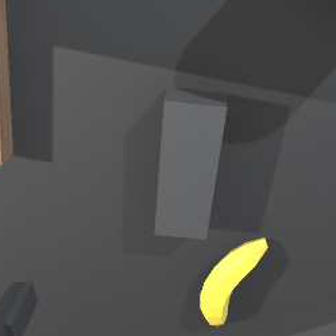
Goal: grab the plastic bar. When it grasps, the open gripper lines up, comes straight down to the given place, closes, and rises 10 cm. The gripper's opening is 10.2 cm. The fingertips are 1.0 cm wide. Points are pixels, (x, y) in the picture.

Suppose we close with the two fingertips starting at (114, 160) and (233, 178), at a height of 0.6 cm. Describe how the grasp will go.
It's held firmly, and lifts cleanly.
